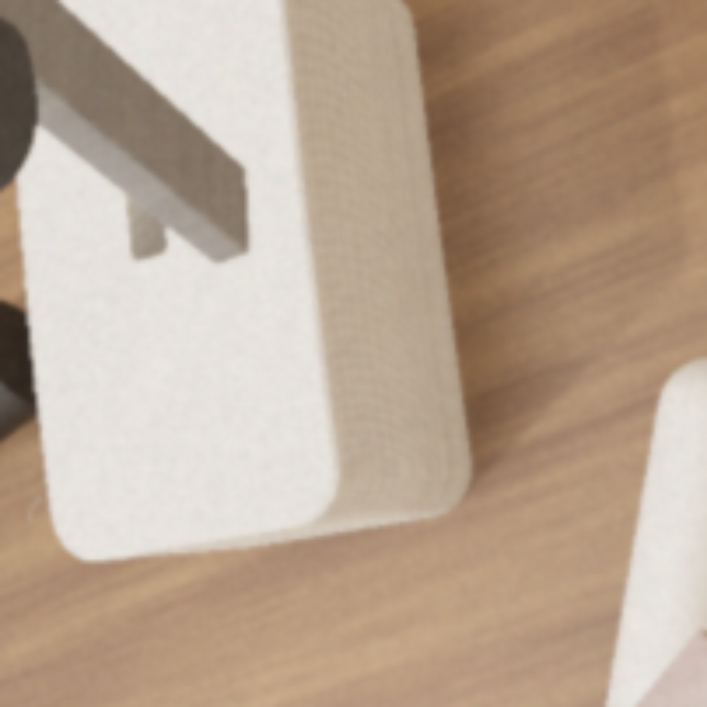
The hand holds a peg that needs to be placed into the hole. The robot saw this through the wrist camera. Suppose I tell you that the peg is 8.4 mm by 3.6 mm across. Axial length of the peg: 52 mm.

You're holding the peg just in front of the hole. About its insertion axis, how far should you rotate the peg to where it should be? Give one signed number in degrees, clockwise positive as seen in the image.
+7°

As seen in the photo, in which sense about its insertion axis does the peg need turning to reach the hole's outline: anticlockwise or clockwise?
clockwise

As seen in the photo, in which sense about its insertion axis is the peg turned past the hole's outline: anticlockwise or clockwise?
anticlockwise

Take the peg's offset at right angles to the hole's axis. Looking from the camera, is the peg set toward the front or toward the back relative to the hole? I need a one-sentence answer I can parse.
It is set toward the front.

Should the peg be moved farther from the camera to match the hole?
Yes

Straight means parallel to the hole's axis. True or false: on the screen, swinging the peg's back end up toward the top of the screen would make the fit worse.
True

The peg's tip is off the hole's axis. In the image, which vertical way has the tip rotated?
Down

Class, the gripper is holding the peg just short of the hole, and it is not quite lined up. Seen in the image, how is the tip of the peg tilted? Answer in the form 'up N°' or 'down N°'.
down 18°
